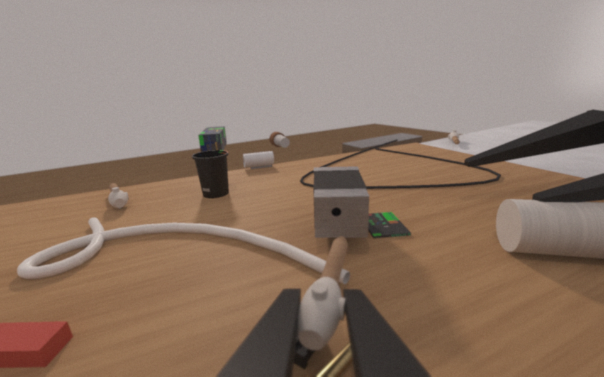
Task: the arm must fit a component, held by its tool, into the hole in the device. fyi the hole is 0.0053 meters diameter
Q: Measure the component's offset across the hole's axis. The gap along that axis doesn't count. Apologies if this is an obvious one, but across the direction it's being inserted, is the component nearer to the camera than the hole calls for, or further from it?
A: further
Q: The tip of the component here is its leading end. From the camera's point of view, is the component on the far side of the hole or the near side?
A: The far side
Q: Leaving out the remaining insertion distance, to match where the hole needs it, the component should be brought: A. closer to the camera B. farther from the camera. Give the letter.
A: A
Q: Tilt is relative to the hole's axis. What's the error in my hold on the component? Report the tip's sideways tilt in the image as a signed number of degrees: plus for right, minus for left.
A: 13°
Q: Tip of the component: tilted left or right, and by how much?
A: Right by 13°
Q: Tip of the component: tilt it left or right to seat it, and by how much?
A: Left by 13°
